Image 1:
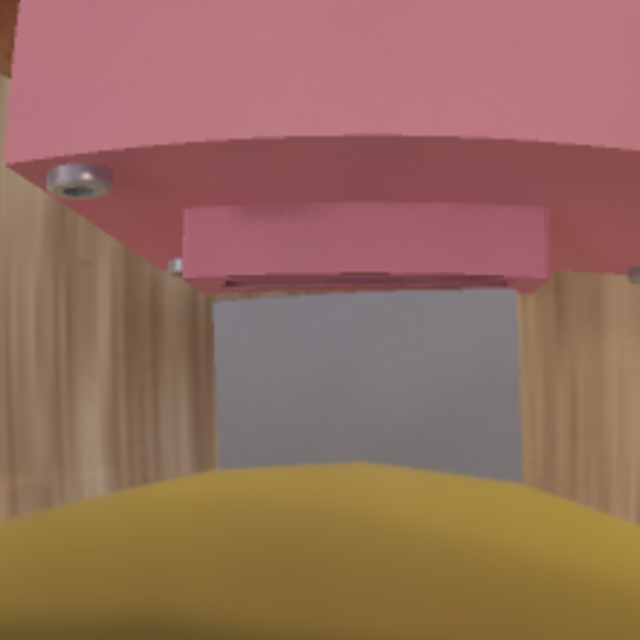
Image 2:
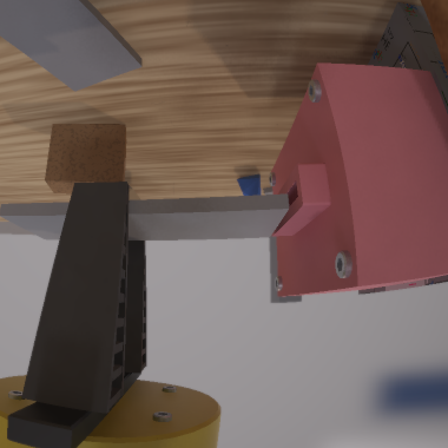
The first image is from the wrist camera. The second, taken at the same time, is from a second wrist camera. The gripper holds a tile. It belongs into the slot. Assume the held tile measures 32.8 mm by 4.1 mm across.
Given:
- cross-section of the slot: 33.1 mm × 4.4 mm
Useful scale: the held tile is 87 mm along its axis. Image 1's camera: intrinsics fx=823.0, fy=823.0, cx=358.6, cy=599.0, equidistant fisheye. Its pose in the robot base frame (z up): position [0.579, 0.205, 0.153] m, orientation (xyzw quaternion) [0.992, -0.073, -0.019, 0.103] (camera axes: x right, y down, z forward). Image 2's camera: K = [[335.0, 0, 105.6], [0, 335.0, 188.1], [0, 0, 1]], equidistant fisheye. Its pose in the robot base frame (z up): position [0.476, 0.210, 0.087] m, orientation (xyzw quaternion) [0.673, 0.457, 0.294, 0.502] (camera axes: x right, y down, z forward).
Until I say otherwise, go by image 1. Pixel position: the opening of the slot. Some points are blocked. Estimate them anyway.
[366, 282]
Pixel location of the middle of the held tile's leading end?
[364, 294]
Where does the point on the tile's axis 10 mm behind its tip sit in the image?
[367, 383]
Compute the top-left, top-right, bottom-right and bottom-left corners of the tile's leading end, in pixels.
[212, 300], [516, 288], [511, 294], [221, 305]
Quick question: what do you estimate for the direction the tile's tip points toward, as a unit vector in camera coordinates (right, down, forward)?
[-0.03, -0.98, -0.21]
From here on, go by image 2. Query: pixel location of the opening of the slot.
[283, 205]
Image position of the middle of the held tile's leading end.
[278, 218]
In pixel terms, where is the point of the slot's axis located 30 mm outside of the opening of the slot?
[189, 208]
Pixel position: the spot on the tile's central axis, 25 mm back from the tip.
[199, 221]
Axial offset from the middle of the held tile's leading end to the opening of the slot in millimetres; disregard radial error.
2.1 mm
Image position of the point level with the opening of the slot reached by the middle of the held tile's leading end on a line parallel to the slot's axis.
[284, 218]
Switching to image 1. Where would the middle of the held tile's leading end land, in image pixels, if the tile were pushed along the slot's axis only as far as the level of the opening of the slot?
[364, 275]
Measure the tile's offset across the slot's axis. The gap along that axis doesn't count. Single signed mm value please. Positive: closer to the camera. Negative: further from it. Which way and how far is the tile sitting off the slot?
4.1
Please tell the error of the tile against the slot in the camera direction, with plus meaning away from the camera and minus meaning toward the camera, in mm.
-4.1 mm
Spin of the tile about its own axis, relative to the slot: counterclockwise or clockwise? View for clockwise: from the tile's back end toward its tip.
counterclockwise
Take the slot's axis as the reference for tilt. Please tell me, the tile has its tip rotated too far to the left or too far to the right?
Too far to the left.
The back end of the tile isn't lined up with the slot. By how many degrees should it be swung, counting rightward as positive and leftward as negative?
-2°
